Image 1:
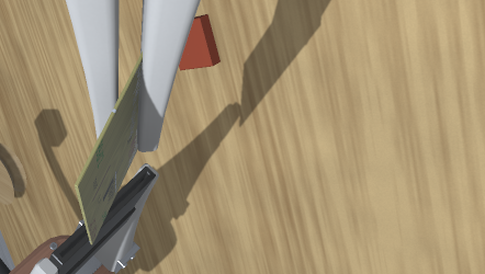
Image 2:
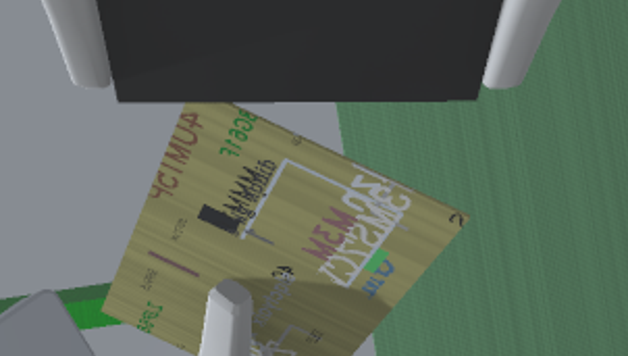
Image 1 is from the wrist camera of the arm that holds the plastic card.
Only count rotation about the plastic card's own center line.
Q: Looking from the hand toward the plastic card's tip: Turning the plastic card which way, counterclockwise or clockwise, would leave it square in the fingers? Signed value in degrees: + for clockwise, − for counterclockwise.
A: -26
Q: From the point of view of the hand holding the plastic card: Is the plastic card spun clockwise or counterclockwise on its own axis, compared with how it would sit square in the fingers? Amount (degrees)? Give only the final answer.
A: clockwise, 26°
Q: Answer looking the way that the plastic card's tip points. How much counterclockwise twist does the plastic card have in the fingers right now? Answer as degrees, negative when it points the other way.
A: -26
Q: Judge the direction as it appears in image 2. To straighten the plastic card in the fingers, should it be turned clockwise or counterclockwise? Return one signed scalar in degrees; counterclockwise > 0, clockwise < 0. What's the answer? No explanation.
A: -26
